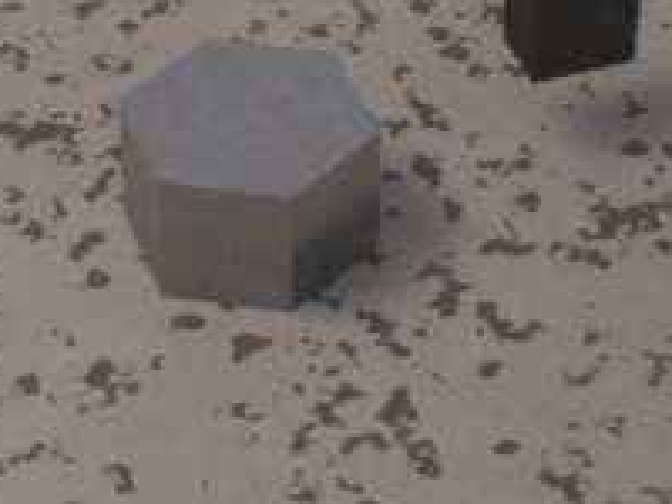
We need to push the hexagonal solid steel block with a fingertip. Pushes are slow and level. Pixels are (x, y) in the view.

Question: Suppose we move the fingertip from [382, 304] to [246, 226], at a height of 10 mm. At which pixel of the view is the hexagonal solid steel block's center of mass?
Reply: [249, 173]

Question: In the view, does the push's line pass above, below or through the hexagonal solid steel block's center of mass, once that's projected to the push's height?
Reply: Below it

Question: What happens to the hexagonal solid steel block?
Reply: It slides, and turns clockwise by about 30° (seen from above).
